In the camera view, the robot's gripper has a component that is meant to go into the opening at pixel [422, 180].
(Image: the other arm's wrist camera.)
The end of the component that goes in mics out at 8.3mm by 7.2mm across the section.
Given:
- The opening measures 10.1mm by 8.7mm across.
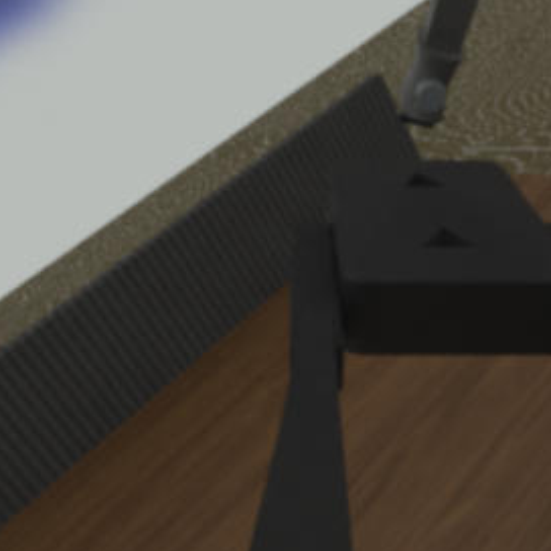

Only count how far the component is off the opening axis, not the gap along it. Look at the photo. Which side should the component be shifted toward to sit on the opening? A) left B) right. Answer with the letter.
B
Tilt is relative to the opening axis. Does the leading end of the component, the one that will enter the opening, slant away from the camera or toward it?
away
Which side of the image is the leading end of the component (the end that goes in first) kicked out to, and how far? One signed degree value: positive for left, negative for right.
12°
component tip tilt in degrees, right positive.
-12
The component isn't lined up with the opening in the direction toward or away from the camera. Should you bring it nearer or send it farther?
Nearer
